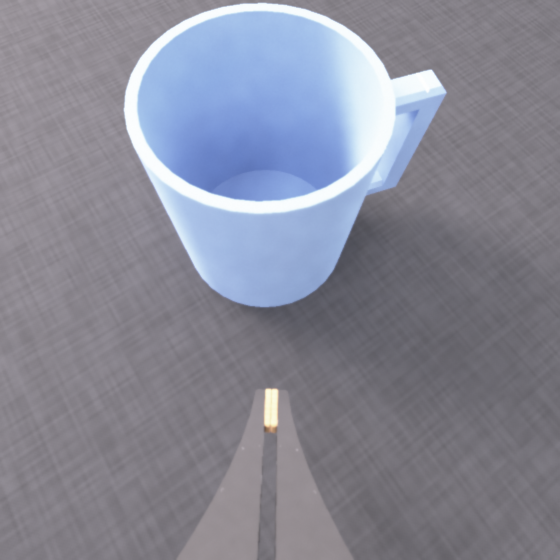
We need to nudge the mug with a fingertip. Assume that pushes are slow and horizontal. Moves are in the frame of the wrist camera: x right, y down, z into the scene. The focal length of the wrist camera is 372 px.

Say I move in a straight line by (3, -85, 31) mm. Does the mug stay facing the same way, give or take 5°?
Yes

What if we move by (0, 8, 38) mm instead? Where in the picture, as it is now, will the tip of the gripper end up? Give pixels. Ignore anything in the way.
(273, 384)

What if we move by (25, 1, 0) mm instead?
(341, 395)
